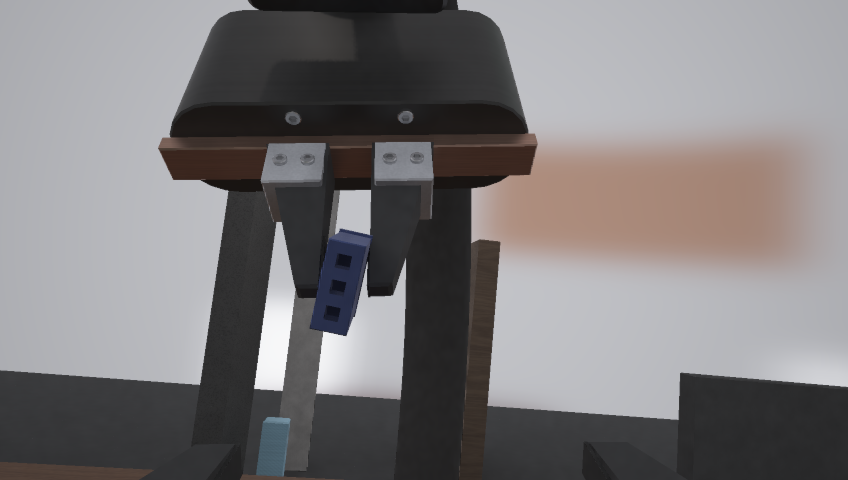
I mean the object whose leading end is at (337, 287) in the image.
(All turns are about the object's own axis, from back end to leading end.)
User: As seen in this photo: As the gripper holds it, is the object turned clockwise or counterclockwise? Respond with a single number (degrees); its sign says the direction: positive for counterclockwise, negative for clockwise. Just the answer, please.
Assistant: -13.9
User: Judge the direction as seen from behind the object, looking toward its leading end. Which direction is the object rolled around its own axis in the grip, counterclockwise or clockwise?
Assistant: Counterclockwise
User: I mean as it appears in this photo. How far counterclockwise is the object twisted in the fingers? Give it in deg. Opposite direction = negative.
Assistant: -13.9
